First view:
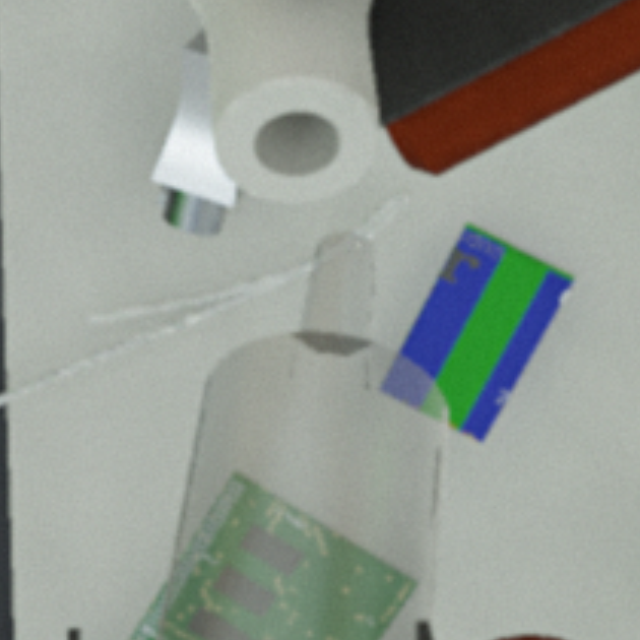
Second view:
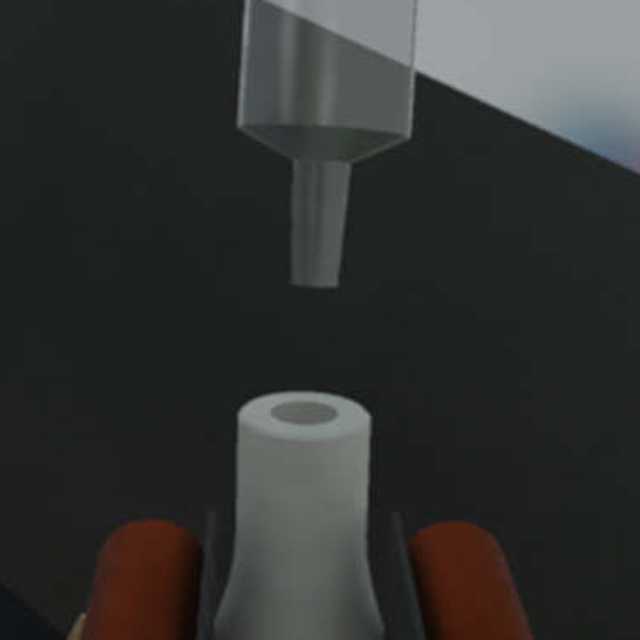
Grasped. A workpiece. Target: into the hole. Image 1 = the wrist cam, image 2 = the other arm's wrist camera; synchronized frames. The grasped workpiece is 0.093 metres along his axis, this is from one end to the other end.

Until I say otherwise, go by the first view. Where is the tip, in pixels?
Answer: x=346, y=252
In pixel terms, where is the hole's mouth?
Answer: x=297, y=144
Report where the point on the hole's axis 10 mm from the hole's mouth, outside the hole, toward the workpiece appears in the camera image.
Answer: x=304, y=226
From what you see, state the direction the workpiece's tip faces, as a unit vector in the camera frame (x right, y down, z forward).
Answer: [0.12, -0.70, 0.71]
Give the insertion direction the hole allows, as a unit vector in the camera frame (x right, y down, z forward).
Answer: [-0.05, -0.67, 0.74]
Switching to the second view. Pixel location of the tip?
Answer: x=314, y=285
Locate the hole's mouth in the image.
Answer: x=304, y=412
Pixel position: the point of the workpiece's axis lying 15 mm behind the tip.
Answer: x=323, y=142
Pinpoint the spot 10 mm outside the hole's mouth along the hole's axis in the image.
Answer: x=306, y=324
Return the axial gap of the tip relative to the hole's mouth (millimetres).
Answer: 15.3 mm
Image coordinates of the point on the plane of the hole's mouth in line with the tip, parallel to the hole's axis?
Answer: x=310, y=424
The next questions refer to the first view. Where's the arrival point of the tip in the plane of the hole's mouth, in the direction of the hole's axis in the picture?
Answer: x=332, y=124
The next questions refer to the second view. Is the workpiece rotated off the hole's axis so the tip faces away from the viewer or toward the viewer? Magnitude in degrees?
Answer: Toward, 10 deg
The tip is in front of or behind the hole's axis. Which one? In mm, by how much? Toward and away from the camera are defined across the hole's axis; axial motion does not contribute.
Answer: In front, 3.6 mm
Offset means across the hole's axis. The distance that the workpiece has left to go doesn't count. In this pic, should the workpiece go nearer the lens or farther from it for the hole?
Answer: Farther
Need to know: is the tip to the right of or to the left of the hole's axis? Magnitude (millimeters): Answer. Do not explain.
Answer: Right, 0.7 mm
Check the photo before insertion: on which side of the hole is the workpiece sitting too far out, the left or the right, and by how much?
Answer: The right, 0.7 mm
